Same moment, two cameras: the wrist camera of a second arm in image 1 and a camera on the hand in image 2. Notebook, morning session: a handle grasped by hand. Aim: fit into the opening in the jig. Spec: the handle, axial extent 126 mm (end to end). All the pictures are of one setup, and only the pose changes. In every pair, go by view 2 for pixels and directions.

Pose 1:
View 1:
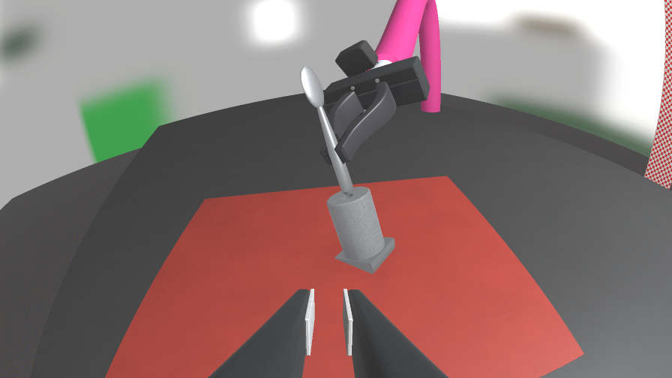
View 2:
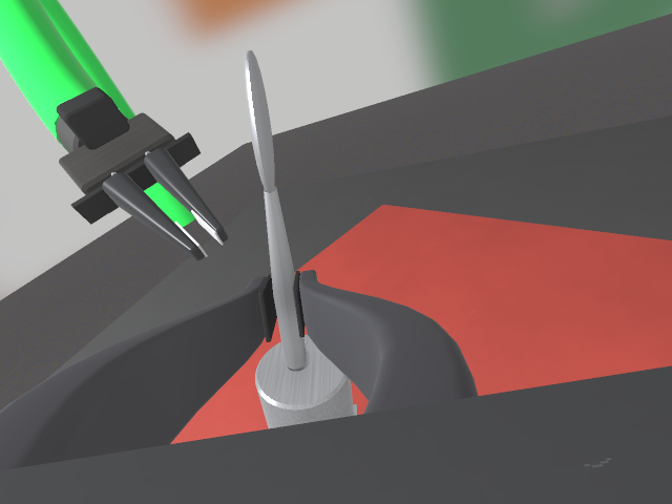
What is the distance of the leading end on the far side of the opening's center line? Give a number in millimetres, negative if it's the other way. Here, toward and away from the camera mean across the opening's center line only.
-4.1
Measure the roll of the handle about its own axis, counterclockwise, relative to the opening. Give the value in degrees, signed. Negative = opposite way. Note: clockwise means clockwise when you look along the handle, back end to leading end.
+6.4
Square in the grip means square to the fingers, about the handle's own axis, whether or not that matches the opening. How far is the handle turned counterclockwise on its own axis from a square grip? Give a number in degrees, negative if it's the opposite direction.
0.0
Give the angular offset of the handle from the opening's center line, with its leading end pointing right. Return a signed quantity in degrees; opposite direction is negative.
-1.8
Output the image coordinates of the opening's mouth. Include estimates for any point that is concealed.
(298, 359)

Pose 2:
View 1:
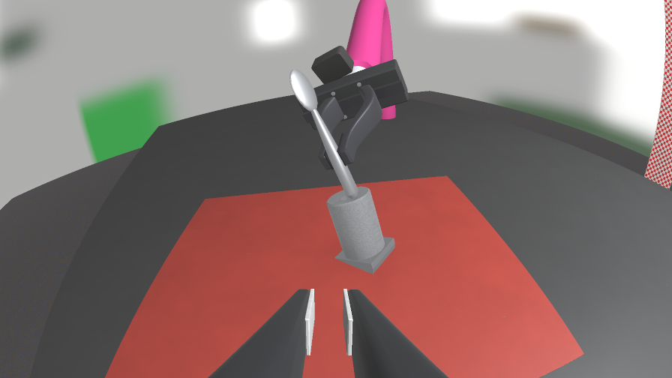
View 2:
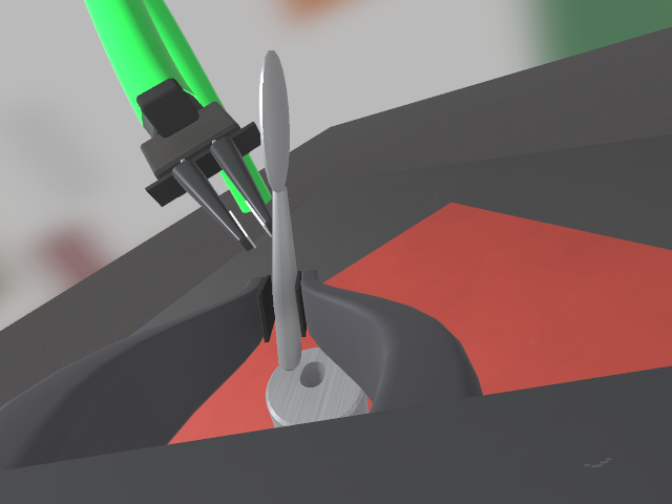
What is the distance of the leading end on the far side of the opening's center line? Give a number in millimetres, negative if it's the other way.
+8.0
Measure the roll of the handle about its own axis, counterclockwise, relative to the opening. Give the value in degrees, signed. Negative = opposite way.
+6.9
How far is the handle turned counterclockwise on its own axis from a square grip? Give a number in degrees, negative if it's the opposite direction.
-12.6
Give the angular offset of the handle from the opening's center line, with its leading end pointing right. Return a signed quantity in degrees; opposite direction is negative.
-8.0
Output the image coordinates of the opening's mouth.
(313, 374)

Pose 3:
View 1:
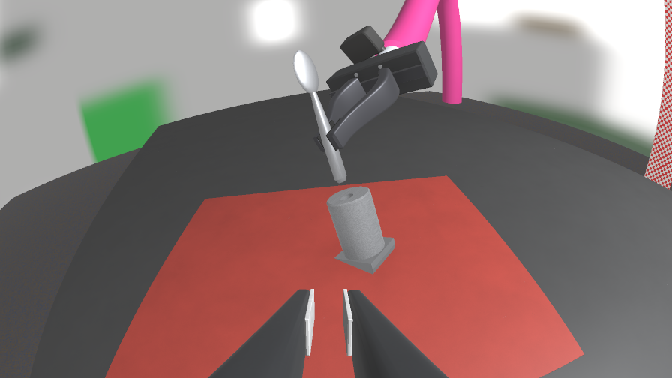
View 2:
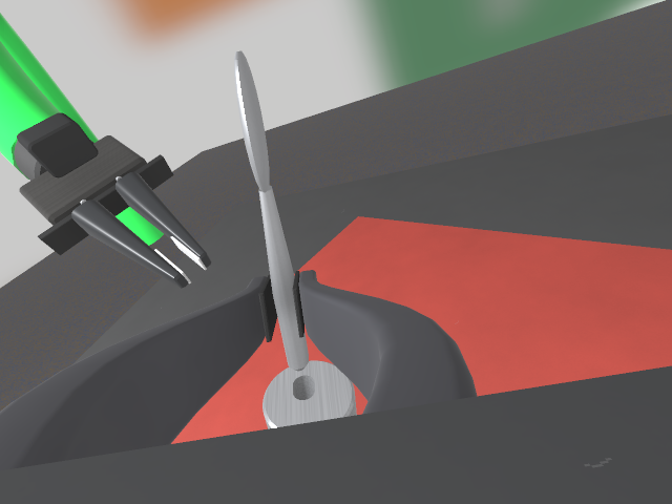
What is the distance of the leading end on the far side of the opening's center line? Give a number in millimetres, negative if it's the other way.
0.0
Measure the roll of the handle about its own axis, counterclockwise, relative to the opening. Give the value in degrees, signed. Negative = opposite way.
0.0
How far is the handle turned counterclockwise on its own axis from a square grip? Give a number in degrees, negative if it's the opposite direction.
0.0
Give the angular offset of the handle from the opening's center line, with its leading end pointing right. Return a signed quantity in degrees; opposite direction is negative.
0.0
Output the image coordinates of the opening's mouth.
(303, 387)

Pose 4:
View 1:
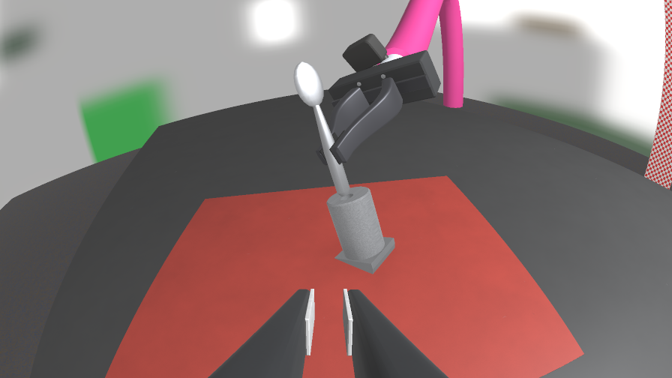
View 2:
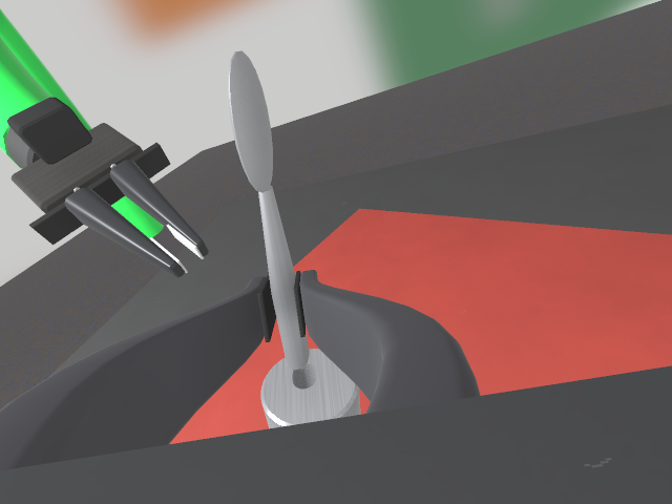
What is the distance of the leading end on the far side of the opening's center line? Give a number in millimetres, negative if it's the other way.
+3.7
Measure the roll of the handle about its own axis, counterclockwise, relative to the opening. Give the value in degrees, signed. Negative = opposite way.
-14.8
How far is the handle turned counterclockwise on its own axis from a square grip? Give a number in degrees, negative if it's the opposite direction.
-14.8
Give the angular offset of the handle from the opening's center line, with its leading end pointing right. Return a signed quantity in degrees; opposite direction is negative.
0.0
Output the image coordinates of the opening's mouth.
(304, 375)

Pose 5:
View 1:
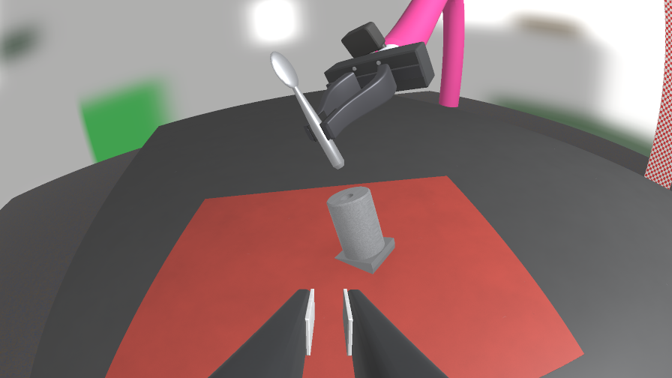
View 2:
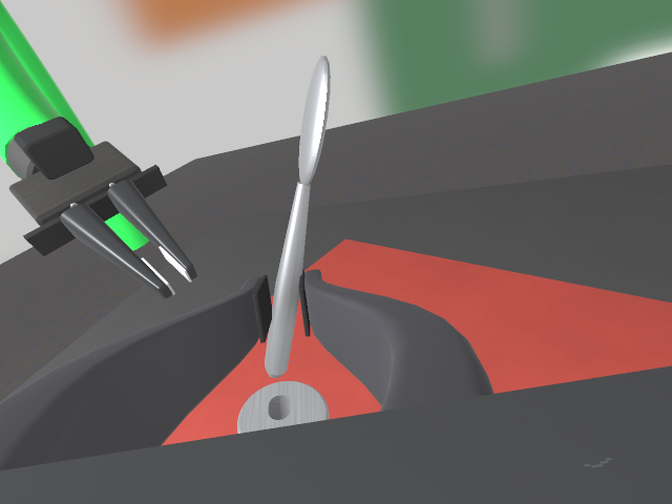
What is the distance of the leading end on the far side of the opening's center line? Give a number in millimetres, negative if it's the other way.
-4.5
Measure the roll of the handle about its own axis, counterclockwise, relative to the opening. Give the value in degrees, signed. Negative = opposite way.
+7.9
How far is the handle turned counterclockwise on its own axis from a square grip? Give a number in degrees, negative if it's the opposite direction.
+9.0
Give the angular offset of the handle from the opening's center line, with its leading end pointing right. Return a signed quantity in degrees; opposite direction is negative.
-11.8
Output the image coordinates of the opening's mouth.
(279, 407)
